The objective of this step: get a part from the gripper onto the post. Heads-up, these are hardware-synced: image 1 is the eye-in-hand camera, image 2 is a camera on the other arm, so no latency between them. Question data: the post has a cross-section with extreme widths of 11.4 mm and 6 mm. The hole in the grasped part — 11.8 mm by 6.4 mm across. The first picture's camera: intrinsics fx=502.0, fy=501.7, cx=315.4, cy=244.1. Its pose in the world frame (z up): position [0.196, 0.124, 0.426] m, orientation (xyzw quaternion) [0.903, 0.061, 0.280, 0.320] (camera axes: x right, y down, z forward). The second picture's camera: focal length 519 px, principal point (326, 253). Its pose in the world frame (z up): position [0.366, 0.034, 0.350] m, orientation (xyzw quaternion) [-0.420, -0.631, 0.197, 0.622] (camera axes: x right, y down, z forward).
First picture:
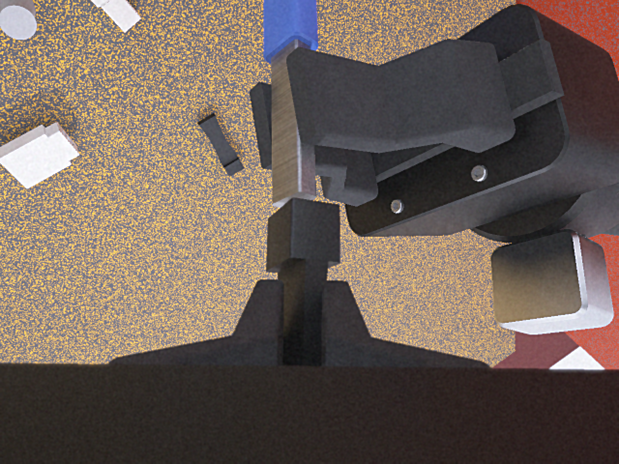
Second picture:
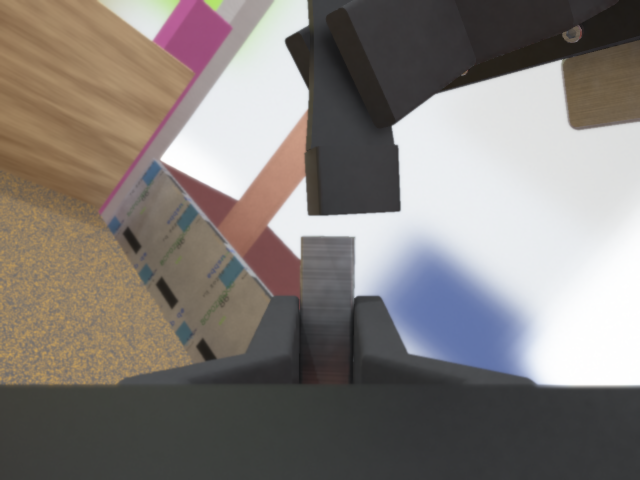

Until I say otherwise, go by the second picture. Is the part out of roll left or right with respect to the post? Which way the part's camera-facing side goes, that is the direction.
Right
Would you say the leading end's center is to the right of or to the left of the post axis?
Right
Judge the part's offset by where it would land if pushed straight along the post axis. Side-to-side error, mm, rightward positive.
5 mm
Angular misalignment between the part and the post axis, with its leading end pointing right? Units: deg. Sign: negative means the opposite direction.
+4
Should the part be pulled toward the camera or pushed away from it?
pulled
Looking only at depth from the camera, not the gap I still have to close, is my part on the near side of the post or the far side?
It's on the far side.
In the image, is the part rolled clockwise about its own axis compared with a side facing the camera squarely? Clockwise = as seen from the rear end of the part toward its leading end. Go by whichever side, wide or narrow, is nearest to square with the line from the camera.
No
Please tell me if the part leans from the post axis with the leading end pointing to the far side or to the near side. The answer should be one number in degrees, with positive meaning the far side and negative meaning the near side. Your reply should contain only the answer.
0
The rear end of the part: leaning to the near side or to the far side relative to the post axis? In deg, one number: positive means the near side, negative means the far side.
0
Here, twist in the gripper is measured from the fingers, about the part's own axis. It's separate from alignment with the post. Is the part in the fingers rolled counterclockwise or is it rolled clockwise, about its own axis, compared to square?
Clockwise
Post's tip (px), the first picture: (294, 201)
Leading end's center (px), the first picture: (302, 211)
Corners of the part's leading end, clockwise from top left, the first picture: (266, 218), (291, 196), (341, 204), (311, 224)
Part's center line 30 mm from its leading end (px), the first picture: (300, 338)
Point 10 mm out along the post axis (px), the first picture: (294, 238)
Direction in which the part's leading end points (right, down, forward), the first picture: [0.01, -0.97, 0.25]
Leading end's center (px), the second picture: (353, 214)
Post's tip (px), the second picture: (328, 236)
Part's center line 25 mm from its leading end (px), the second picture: (347, 94)
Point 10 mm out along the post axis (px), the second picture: (329, 189)
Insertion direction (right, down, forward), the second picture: [-0.02, 1.00, 0.09]
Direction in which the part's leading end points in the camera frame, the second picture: [0.05, 1.00, 0.08]
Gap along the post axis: 5 mm
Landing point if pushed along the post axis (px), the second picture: (352, 236)
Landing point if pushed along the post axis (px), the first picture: (302, 193)
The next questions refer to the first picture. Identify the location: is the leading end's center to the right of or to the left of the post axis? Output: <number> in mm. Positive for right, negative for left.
+2
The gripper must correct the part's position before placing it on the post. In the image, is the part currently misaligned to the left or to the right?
To the right
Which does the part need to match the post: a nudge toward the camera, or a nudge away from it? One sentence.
It needs a nudge away from the camera.
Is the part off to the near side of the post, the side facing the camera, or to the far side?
near
